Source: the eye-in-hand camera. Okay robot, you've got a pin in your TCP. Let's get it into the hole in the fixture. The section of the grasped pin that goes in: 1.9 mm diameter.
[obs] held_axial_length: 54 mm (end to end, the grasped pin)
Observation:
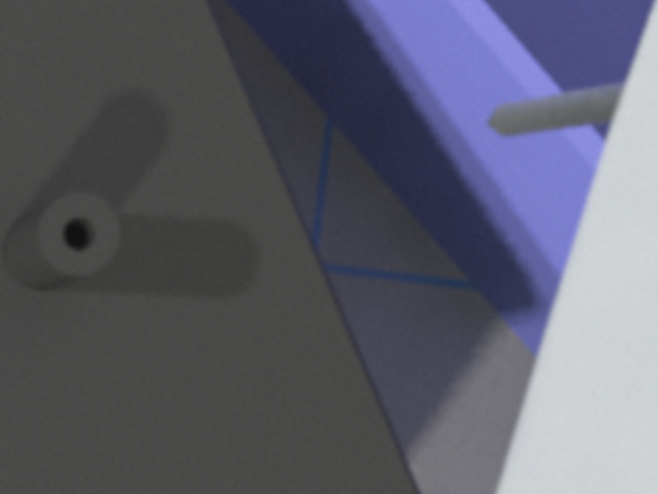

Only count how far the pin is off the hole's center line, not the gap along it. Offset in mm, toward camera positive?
-6.3 mm

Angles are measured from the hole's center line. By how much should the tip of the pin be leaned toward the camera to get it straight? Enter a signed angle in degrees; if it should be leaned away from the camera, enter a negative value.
3°

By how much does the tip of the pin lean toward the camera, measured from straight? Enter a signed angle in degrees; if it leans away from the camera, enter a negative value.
-3°

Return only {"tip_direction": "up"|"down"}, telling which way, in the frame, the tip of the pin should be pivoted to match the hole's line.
{"tip_direction": "down"}

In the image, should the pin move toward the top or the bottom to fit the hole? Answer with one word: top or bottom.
top

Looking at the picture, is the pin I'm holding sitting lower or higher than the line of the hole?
lower

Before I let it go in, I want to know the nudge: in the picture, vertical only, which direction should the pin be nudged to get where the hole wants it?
Up
